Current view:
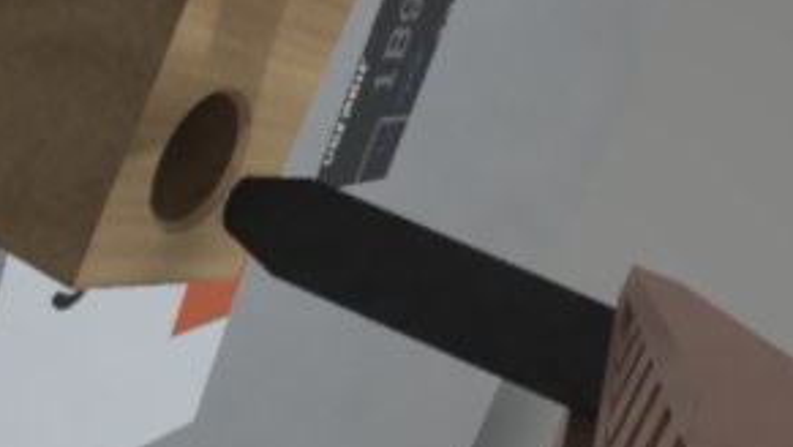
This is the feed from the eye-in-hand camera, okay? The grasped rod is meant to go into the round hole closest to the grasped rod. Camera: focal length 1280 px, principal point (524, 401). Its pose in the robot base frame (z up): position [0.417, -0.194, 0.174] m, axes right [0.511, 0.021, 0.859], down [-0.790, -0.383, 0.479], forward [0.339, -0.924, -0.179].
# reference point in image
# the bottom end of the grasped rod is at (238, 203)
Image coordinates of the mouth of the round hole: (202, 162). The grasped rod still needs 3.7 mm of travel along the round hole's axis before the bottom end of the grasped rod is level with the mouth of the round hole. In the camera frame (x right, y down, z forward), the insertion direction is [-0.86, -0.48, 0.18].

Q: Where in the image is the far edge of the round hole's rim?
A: (231, 178)
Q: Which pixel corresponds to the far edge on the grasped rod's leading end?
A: (250, 209)
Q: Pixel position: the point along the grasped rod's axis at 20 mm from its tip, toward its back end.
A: (424, 285)
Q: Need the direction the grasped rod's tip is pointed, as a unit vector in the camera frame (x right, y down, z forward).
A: [-0.90, -0.40, 0.16]
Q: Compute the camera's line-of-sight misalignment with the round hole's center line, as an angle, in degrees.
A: 62.5
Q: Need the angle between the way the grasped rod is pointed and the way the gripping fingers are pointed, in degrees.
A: 72.3
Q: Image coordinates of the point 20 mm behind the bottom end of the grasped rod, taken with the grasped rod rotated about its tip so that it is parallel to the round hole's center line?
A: (415, 301)
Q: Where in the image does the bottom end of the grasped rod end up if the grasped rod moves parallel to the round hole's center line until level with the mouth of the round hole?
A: (207, 186)
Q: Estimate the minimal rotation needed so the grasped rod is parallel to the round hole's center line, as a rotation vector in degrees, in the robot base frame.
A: [1, -5, 0]
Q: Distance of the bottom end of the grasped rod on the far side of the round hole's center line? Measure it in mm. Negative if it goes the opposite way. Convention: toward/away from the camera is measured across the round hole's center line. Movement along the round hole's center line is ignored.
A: 2.9
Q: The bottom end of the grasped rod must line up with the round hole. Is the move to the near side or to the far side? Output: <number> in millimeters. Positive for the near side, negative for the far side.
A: 2.9
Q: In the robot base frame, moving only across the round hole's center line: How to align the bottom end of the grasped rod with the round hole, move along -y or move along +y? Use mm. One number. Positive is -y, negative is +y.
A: -3.4
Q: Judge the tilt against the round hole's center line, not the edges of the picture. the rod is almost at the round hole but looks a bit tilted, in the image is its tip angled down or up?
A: its tip is angled down.
